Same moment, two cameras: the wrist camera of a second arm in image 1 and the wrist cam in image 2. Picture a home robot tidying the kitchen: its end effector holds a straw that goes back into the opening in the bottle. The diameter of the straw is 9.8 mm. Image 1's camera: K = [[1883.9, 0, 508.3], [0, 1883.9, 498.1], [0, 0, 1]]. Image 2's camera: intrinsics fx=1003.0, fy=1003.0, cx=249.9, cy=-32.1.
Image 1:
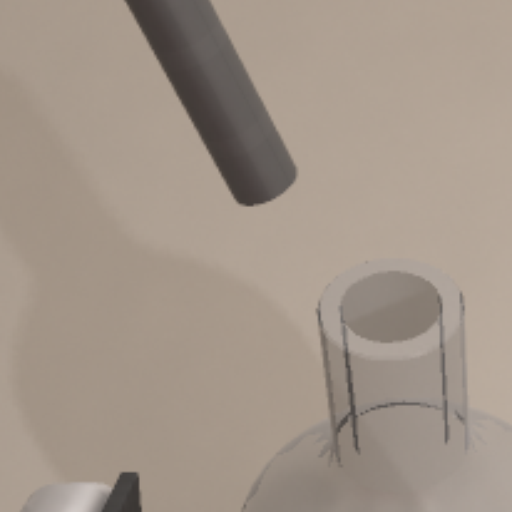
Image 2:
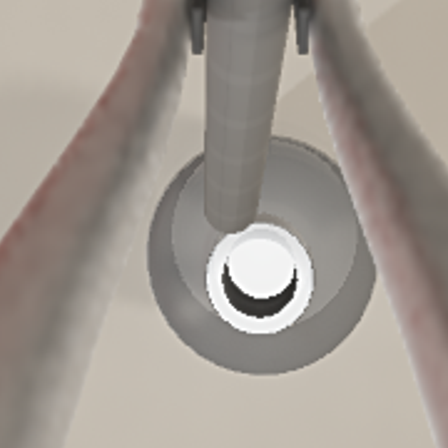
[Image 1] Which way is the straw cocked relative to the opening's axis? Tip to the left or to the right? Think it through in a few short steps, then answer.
Tip at (265, 183)
20 mm back along its center line: (203, 66)
If it were straight, that would be at (249, 67)
The difference has a component of 46.9 px to the left
At about 7.52 px/mm, that's 46.9 / 7.52 = 6.2 mm
Its tail end leans asin(6.2 / 20) = 18° that way, so its tip points to the right
Answer: right
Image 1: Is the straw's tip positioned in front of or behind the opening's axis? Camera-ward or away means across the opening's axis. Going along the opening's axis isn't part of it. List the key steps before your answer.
Tip at (265, 183), opening at (390, 306)
Gap along the axis ≈ 27.6 mm
Pushed straight in, it lands at (285, 323)
Its miss has a component of 6.0 px toward the viewer
Scale that way ≈ 4.56 px/mm
Offset = 6.0 / 4.56 = 1.3 mm
Answer: in front
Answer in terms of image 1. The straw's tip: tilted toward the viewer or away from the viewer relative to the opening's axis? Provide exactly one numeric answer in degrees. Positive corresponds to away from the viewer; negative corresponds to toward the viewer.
-8
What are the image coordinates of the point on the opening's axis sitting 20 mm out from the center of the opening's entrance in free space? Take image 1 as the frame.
(382, 207)
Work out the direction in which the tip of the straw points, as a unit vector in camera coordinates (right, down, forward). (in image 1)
[0.34, 0.68, 0.66]
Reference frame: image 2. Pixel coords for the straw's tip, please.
(230, 207)
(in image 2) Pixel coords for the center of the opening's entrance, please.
(259, 278)
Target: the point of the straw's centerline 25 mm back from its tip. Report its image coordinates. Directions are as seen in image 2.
(234, 161)
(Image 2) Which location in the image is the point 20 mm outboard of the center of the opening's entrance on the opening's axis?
(258, 291)
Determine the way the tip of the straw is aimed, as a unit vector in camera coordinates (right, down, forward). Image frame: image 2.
[-0.04, 0.50, 0.86]
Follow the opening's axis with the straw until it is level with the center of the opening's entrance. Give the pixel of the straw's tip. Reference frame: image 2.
(235, 200)
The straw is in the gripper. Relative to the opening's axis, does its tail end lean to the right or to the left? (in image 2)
right
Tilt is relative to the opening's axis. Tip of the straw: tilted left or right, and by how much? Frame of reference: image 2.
Left by 4°
